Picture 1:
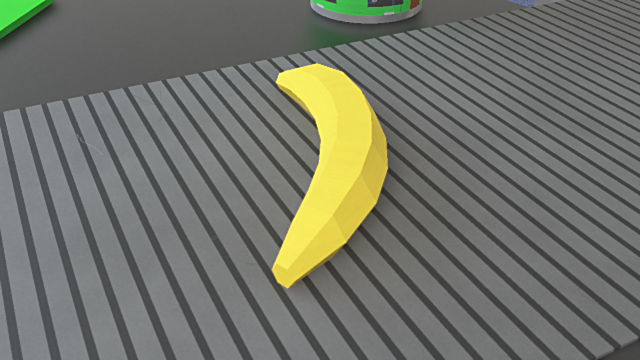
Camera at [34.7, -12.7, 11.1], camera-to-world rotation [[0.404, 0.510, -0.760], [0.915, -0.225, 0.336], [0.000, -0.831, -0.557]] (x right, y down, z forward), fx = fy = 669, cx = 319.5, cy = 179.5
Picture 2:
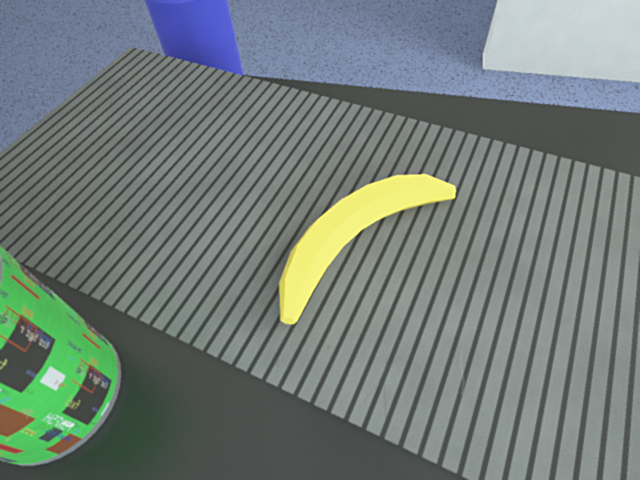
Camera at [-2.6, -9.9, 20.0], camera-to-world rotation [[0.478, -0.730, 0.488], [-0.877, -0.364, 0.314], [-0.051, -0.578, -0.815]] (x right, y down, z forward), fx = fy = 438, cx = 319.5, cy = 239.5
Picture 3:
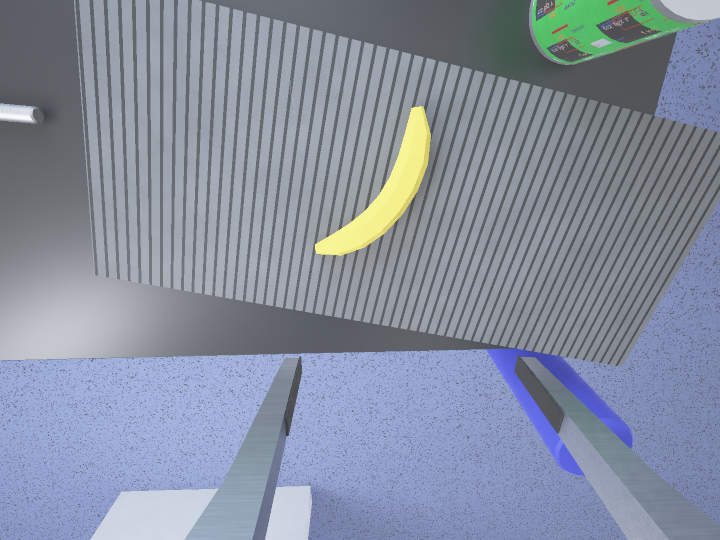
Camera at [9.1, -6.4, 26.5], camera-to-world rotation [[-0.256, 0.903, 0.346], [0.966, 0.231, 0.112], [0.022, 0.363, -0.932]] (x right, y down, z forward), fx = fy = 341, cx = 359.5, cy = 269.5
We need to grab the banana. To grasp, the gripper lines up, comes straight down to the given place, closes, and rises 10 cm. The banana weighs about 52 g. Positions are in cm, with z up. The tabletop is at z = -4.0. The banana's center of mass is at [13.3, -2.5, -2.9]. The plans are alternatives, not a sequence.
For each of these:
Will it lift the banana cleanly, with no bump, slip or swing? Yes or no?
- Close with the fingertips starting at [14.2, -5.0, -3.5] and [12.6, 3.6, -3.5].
Yes
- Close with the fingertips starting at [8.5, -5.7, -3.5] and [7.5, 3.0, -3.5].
Yes
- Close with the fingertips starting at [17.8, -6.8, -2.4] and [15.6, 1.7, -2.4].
No
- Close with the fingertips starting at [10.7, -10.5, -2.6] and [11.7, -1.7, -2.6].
No
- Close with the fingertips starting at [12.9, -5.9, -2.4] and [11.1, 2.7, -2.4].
No
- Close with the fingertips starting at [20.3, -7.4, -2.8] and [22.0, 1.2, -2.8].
No
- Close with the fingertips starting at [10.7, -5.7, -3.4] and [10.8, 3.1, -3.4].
Yes
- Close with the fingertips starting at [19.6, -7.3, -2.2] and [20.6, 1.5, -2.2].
No
